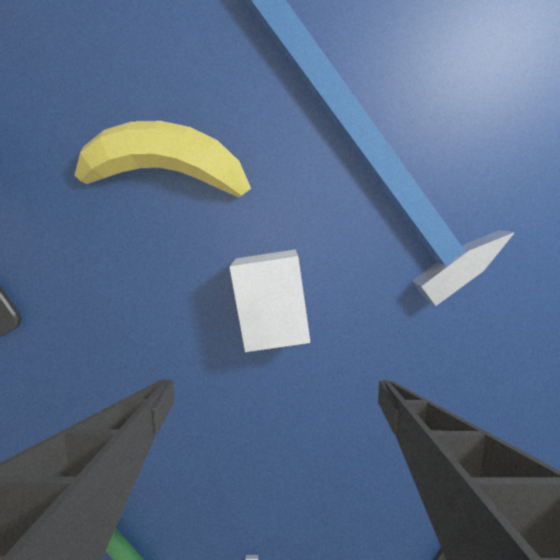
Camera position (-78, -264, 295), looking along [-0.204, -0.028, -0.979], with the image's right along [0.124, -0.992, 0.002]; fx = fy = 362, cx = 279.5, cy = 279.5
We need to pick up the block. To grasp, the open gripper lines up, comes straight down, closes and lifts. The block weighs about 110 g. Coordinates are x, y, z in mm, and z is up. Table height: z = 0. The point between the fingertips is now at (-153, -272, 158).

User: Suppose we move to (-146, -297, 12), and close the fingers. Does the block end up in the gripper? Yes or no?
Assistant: No
